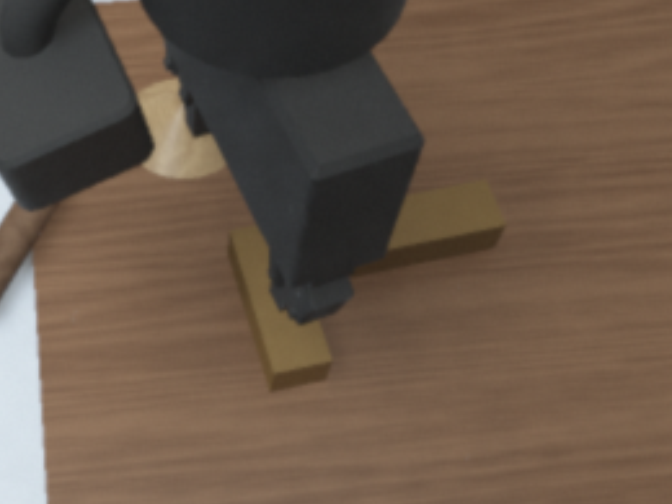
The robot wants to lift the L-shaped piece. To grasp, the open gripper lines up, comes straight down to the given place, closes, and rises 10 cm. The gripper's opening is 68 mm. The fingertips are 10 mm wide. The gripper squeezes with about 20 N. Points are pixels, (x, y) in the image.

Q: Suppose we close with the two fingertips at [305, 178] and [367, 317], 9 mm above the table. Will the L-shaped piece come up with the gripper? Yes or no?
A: Yes
